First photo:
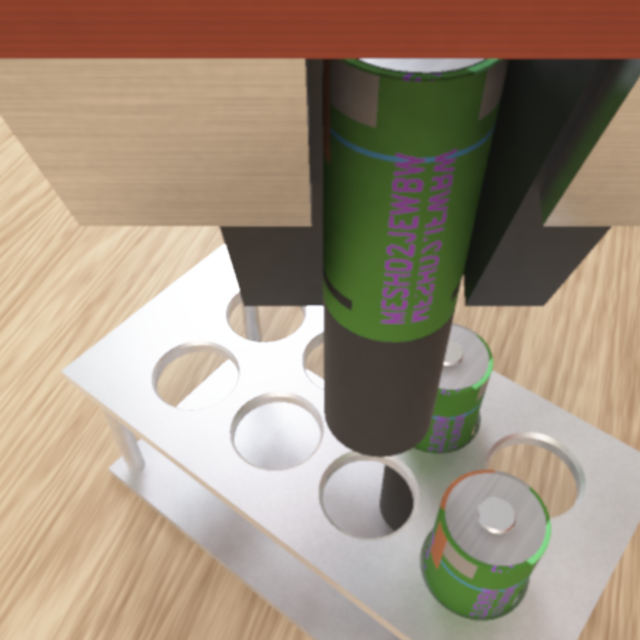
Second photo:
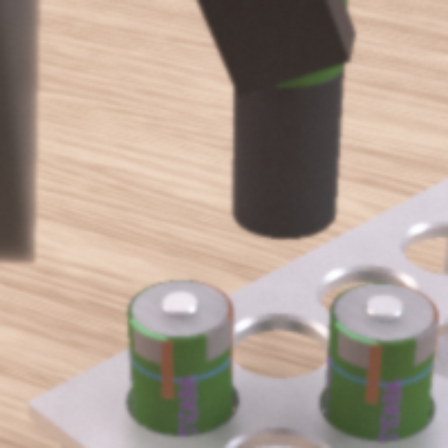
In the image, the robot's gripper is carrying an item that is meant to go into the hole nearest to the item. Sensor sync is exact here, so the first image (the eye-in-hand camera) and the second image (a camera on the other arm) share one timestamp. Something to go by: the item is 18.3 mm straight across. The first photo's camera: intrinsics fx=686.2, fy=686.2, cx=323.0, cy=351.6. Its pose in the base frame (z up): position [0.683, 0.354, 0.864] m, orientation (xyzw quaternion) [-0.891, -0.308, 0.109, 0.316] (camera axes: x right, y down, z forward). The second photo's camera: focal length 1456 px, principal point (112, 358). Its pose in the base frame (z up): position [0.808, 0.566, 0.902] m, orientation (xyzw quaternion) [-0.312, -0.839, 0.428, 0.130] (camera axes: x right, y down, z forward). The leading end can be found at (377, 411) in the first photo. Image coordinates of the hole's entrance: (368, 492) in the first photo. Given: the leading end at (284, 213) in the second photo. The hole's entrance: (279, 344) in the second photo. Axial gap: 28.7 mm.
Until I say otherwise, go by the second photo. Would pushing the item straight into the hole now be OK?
Yes. It's lined up and straight, so push it straight in.
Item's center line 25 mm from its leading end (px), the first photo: (387, 311)
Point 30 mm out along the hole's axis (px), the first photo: (378, 408)
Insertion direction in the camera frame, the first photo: [0.00, 0.63, 0.78]
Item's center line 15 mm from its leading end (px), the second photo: (286, 138)
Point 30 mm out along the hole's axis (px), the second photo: (283, 207)
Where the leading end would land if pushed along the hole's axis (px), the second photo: (280, 345)
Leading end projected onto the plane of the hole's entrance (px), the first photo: (368, 491)
